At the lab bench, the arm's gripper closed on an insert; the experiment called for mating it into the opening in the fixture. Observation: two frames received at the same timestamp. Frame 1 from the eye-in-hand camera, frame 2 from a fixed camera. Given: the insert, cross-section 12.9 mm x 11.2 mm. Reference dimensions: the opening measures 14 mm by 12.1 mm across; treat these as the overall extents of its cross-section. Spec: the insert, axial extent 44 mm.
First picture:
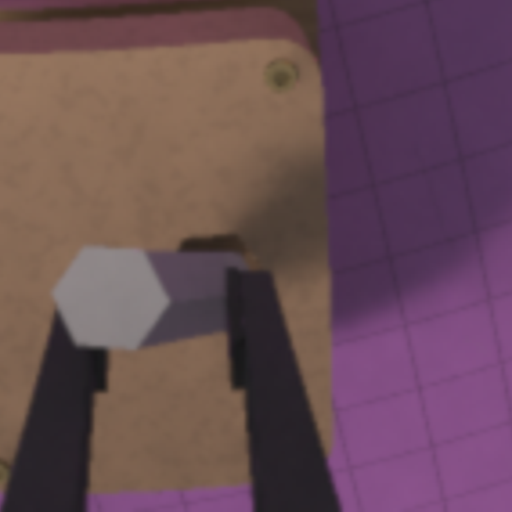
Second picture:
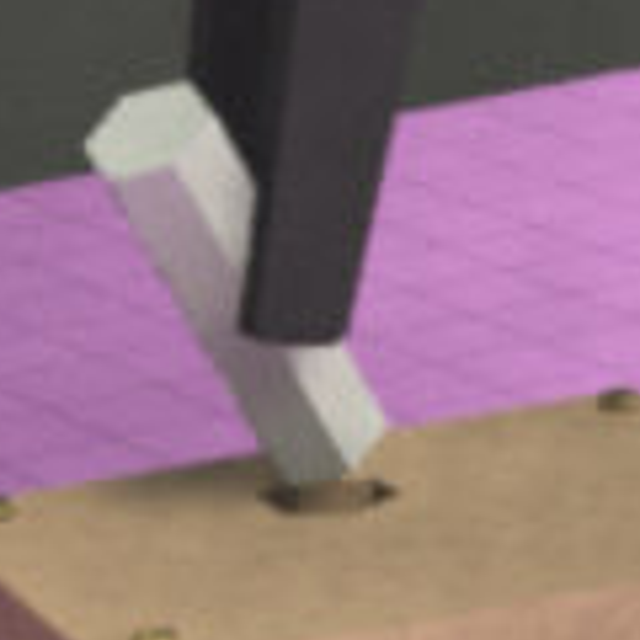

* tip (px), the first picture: [215, 290]
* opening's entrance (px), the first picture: [212, 271]
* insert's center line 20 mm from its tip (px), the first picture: [173, 293]
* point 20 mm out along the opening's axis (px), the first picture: [219, 341]
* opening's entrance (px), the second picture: [327, 494]
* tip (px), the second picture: [326, 438]
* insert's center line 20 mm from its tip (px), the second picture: [247, 301]
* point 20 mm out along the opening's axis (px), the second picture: [319, 298]
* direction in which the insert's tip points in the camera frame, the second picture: [0.26, 0.70, 0.66]
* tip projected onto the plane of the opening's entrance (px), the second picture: [328, 493]
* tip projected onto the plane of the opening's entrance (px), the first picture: [213, 272]
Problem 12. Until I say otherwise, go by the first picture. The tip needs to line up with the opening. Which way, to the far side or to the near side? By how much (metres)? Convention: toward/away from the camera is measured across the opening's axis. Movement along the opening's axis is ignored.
0.0001 m to the near side
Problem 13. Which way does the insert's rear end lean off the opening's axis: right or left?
left
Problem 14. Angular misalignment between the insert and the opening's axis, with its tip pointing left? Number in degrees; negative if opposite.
-14.5
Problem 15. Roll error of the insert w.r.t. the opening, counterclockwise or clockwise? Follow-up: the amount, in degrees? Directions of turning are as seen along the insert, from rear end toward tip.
2.9 degrees clockwise
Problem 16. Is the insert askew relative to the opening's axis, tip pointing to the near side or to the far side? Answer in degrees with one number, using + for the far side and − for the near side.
30.0
